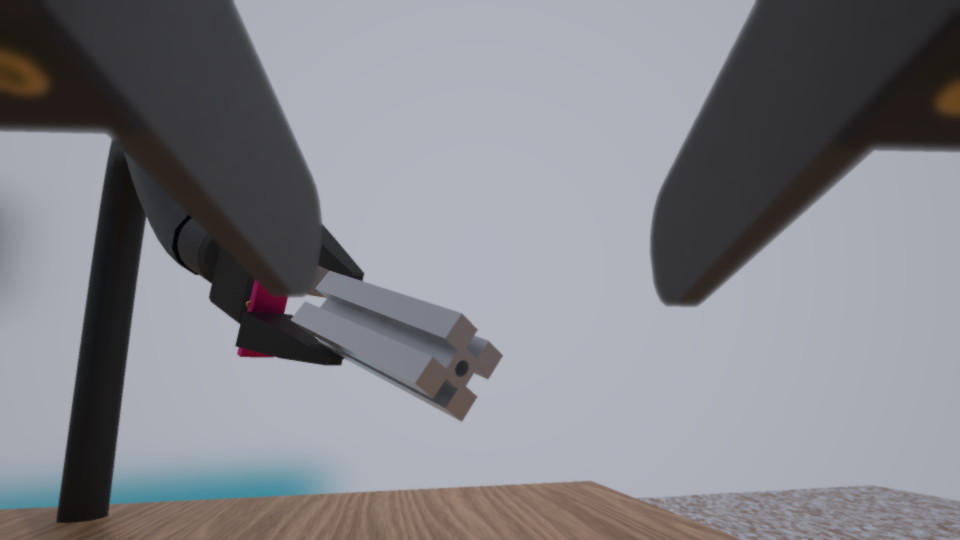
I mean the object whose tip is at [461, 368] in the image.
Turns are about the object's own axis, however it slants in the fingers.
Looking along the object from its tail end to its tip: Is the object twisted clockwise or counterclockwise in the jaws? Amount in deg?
30° counterclockwise

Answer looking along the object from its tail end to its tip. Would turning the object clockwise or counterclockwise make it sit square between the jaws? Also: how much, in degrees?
30° clockwise
